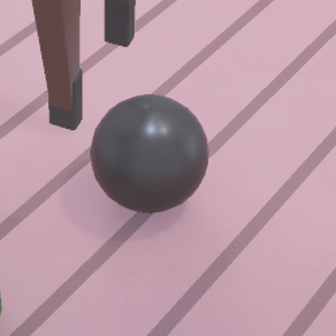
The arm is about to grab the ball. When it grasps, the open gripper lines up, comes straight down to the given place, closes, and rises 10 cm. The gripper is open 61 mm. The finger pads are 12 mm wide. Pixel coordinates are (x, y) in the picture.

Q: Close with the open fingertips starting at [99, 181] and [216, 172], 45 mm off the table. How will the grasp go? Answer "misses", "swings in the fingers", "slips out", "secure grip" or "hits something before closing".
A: slips out
